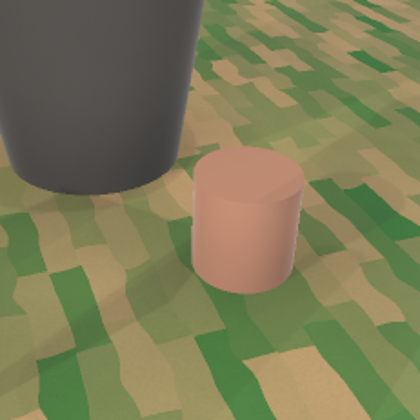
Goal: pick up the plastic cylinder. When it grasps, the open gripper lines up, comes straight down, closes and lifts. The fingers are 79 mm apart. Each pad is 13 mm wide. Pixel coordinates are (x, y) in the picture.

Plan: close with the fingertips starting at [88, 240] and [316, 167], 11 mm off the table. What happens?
It slips out as the fingers close.
